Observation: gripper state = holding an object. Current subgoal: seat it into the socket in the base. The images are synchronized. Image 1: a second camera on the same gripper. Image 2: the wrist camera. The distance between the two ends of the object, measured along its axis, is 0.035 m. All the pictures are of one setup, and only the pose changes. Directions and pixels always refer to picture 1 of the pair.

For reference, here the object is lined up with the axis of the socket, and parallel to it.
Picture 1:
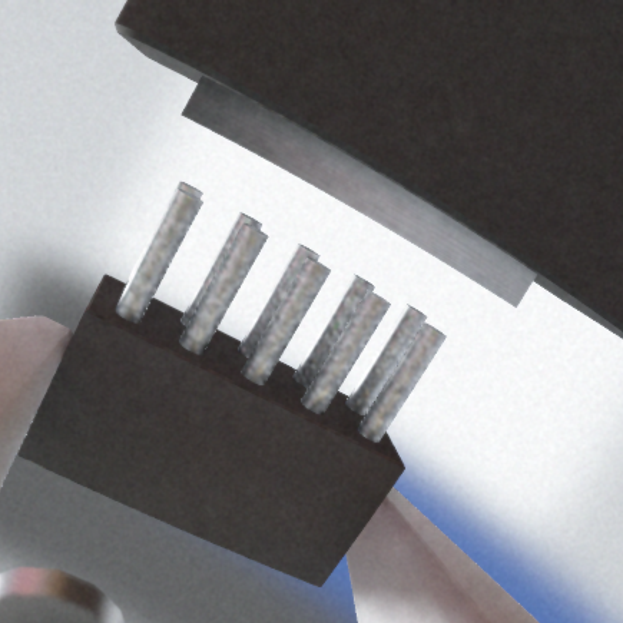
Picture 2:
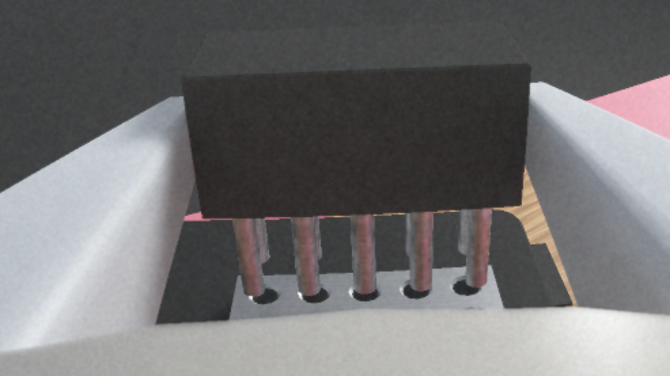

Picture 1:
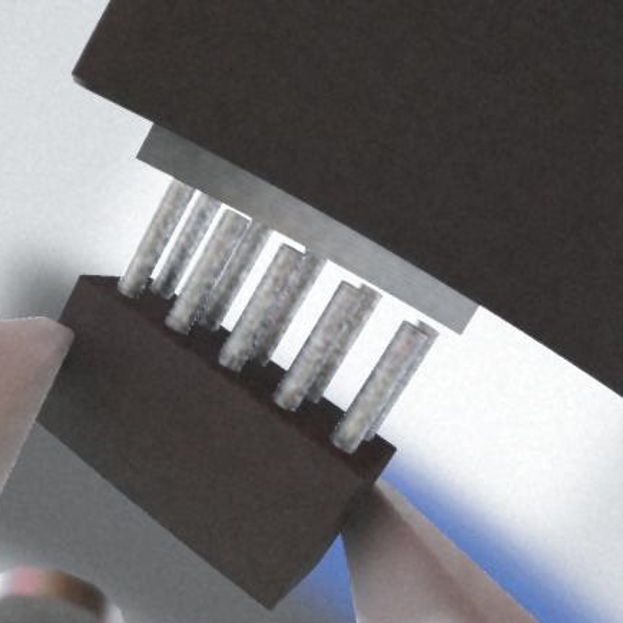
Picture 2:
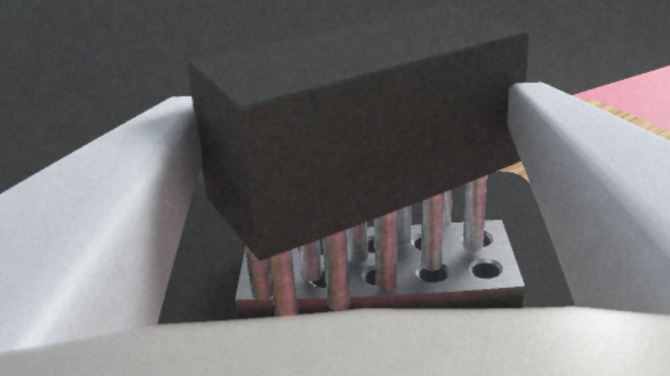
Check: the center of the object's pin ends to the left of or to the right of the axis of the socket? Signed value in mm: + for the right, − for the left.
1.8

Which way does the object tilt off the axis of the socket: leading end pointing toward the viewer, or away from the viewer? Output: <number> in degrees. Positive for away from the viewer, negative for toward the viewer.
0

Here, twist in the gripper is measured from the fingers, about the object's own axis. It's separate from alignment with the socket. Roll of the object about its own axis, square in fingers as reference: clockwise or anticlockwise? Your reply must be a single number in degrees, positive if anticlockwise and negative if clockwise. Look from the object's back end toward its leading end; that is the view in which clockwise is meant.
31

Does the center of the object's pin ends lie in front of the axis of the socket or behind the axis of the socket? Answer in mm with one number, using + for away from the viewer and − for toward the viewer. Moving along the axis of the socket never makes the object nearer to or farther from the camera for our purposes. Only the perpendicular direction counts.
-3.7

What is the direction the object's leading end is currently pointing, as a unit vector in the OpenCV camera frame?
[0.48, -0.82, -0.31]

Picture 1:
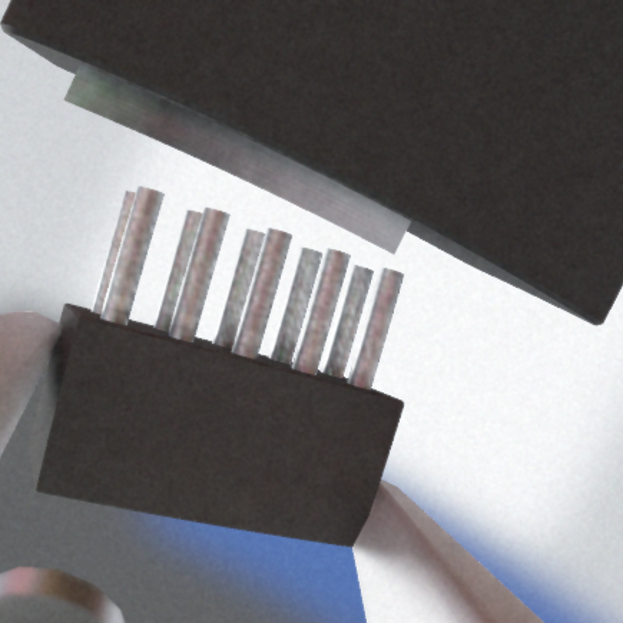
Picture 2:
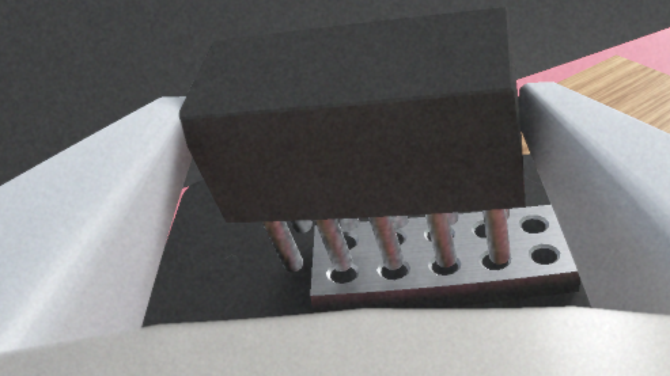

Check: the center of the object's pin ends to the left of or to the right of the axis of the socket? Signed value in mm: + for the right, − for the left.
7.5

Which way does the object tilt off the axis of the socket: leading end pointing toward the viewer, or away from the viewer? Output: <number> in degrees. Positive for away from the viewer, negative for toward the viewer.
10

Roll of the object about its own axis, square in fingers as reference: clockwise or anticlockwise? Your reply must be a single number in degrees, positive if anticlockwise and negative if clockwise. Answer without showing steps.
-9

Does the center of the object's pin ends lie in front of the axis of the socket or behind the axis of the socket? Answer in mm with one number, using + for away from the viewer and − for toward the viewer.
-1.6

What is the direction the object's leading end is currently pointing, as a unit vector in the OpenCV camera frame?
[0.28, -0.96, -0.10]

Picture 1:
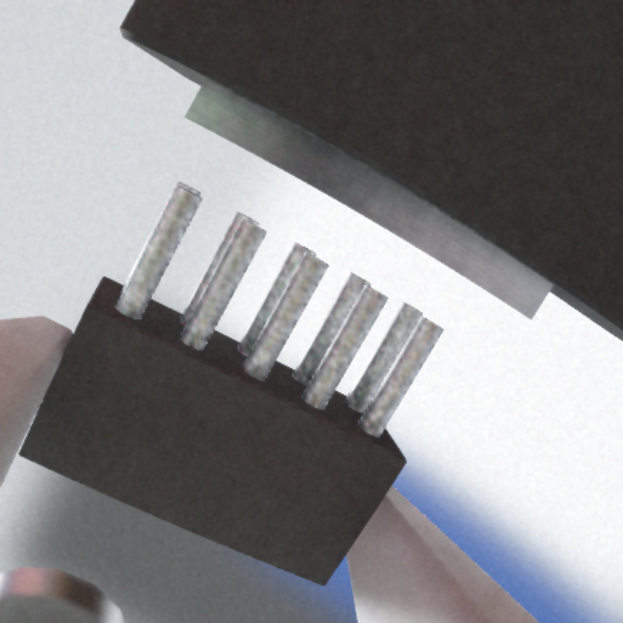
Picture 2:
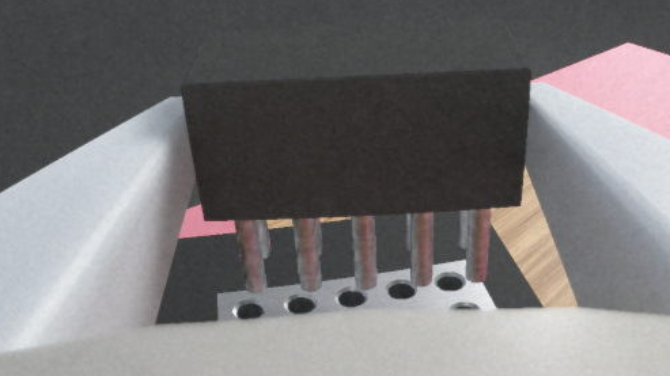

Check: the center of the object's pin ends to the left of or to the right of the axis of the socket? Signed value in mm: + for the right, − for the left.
-2.3

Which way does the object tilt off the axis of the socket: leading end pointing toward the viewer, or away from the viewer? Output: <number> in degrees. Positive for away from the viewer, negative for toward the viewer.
3

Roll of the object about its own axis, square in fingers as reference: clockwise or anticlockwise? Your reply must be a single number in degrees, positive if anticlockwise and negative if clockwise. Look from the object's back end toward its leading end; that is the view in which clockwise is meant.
0

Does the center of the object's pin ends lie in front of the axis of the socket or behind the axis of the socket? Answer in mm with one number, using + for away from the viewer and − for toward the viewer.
2.1

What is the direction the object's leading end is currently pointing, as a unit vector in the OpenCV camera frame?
[0.47, -0.84, -0.26]

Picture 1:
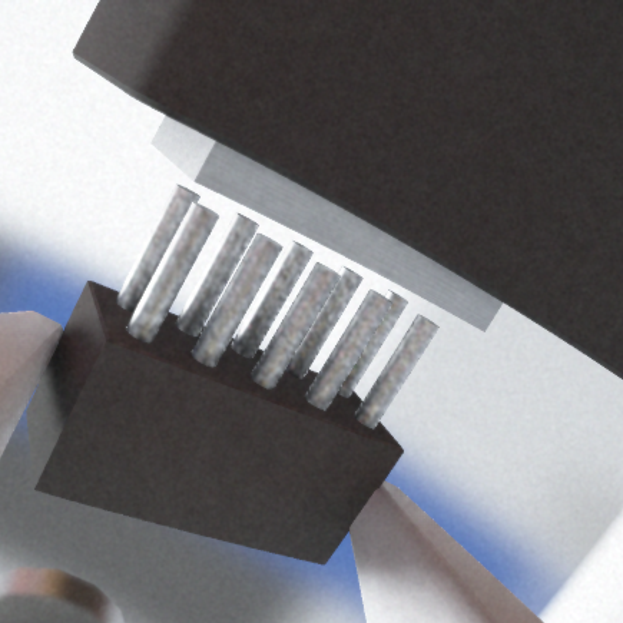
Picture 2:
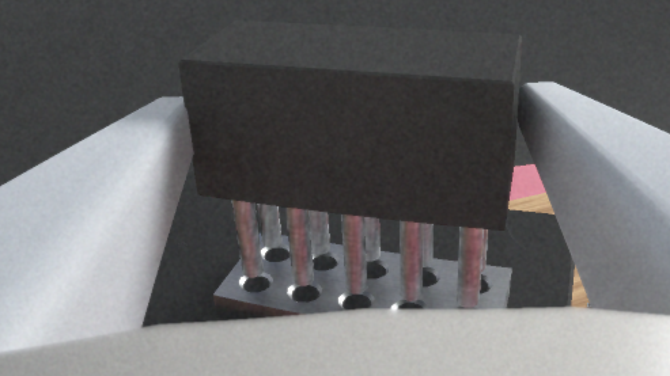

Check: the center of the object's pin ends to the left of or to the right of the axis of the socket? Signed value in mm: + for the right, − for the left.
0.0

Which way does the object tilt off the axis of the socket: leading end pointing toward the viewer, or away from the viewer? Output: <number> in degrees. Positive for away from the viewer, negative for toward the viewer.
0

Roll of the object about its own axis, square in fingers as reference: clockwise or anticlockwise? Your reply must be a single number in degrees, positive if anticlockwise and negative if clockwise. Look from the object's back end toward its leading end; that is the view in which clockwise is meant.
-16

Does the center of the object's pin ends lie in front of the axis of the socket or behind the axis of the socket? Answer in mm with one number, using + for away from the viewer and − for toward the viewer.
0.1

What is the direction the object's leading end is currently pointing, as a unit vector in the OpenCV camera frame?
[0.48, -0.82, -0.31]
